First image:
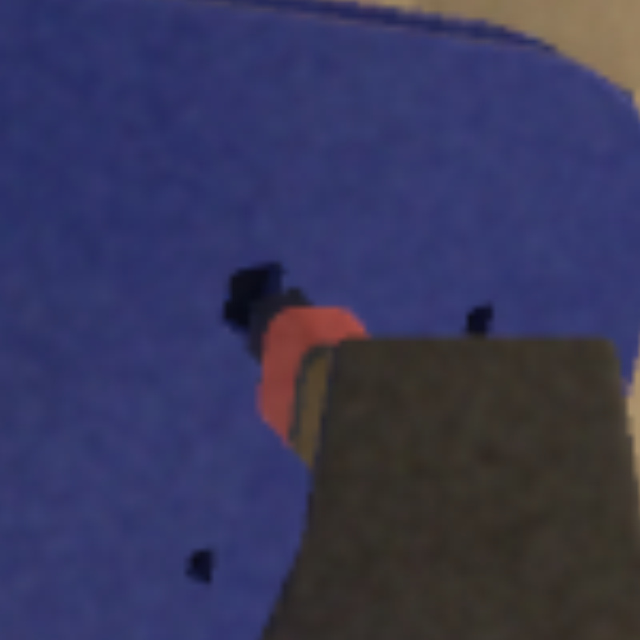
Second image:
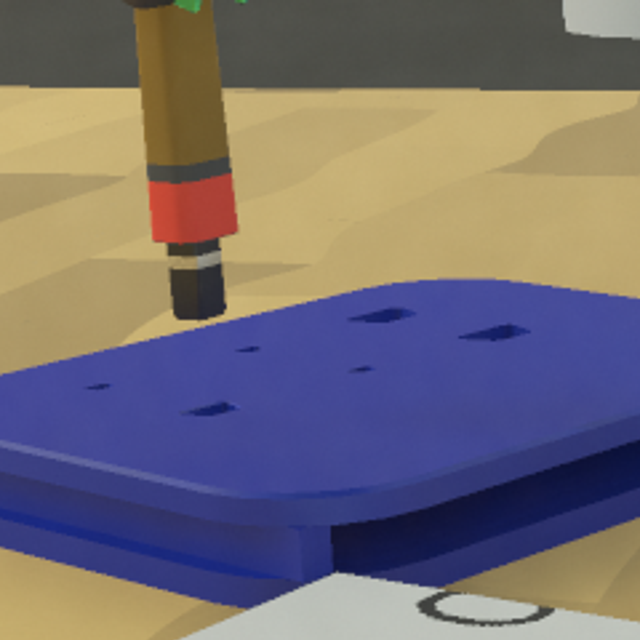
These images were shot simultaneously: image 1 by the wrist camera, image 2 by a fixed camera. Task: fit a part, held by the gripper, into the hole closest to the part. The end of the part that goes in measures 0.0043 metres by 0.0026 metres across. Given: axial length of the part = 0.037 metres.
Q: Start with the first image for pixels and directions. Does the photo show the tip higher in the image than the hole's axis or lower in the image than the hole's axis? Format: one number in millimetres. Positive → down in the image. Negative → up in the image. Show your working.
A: Tip at [270, 323], hole at [252, 303]
Gap along the axis ≈ 8.0 mm
Pushed straight in, it lands at [228, 272]
Its miss has a component of 33.1 px up in the image
Scale that way ≈ 16.67 px/mm
Offset = 33.1 / 16.67 = 2.0 mm
Answer: -2.0
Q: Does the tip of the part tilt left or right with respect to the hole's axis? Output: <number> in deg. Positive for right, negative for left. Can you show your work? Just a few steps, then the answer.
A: Tip at [270, 323]
10 mm back along its center line: [332, 394]
If it were straight, that would be at [330, 397]
The difference has a component of 2.1 px right
At about 19.99 px/mm, that's 2.1 / 19.99 = 0.1 mm
Its tail end leans asin(0.1 / 10) = 1° that way, so its tip points left
Answer: -1
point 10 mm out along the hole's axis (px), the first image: [306, 369]
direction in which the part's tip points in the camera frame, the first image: [-0.38, -0.24, 0.89]
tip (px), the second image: [203, 316]
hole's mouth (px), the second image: [213, 409]
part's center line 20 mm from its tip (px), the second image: [178, 56]
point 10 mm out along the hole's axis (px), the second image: [203, 285]
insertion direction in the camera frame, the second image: [0.03, 0.95, 0.31]
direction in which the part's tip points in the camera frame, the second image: [0.05, 0.95, 0.32]
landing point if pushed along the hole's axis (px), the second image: [211, 416]
